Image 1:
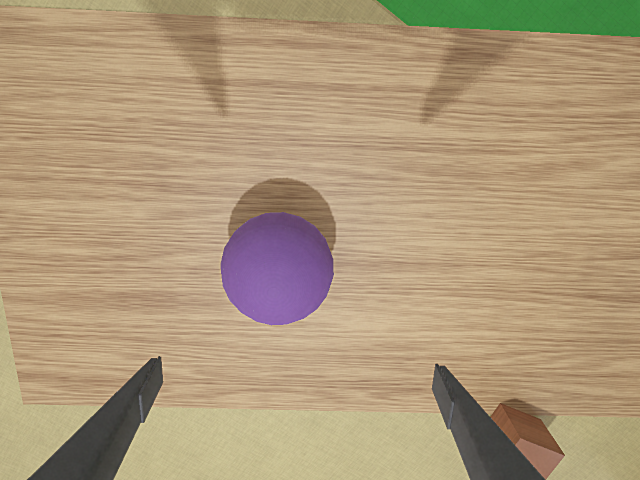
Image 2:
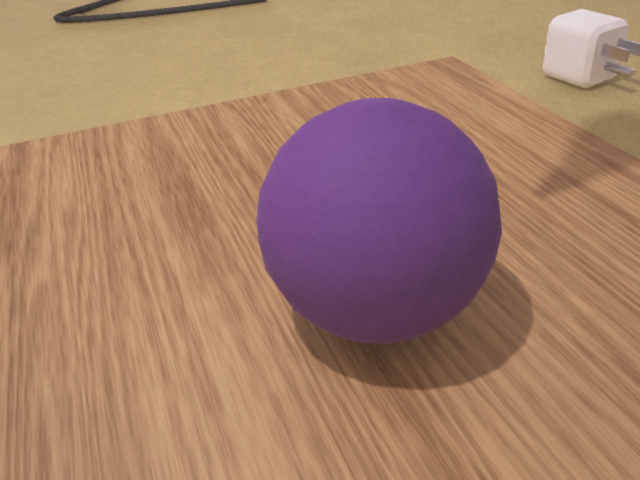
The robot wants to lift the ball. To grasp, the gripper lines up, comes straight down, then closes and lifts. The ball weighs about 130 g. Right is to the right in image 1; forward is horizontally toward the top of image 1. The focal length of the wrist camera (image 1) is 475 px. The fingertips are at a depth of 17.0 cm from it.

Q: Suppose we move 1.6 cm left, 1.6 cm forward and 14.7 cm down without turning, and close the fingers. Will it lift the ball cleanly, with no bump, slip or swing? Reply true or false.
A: false

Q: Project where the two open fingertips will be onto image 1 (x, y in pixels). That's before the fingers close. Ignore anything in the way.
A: [202, 211] and [354, 217]

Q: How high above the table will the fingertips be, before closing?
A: 3.6 cm

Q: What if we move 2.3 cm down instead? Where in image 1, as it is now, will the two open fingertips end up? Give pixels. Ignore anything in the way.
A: [179, 335] and [419, 342]

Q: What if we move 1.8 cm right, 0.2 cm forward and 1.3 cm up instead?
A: [206, 387] and [498, 394]

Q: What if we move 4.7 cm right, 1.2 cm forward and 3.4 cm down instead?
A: [297, 295] and [527, 303]

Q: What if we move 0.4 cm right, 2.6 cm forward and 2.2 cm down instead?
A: [181, 278] and [434, 286]

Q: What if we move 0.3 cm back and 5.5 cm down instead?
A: [197, 304] and [404, 311]

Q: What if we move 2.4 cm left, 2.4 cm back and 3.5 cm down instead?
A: [136, 370] and [356, 375]

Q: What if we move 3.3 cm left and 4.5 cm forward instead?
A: [43, 250] and [344, 260]
